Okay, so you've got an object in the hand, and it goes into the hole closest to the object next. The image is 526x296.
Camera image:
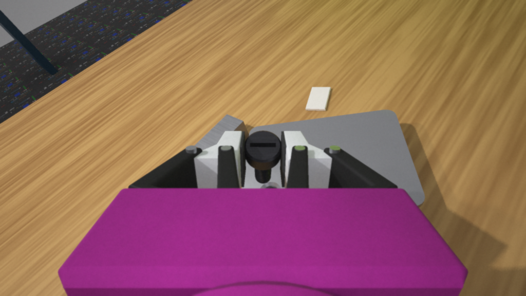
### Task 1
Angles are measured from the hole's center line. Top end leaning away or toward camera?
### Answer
toward

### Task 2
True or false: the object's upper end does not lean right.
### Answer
false
